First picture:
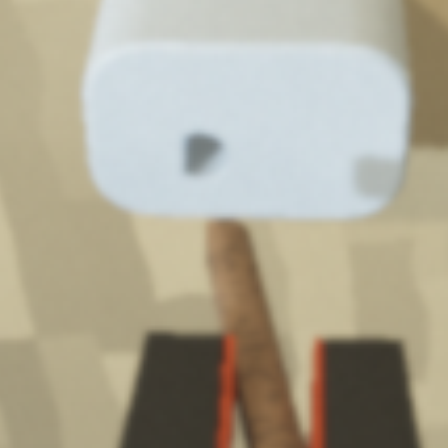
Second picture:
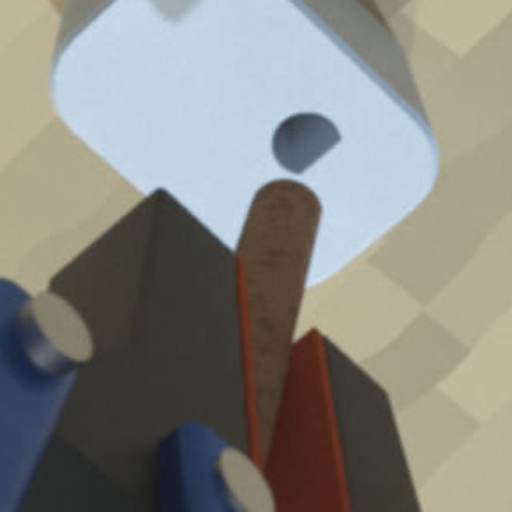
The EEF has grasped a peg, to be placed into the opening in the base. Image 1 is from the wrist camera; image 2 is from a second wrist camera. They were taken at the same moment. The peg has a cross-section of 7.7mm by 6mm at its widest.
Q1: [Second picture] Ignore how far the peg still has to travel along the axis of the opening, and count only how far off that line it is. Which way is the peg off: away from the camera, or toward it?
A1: toward
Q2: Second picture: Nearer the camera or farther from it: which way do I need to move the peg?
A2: Farther from it.
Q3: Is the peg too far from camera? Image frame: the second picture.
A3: No
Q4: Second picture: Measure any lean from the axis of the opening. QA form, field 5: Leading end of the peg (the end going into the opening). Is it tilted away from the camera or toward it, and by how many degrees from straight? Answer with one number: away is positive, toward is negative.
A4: 6°
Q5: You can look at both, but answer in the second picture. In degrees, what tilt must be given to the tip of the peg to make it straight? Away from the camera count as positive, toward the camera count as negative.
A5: -6°
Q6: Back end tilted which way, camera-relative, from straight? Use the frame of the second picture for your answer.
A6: Toward the camera.
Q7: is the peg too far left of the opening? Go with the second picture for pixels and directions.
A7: yes
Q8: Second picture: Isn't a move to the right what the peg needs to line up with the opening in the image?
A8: Yes
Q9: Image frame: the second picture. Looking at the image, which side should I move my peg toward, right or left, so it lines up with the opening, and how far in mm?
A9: Right, 3.2 mm
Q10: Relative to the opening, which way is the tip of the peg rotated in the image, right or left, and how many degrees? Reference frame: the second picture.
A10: Right, 10 degrees
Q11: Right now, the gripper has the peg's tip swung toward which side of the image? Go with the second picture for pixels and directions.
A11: Right
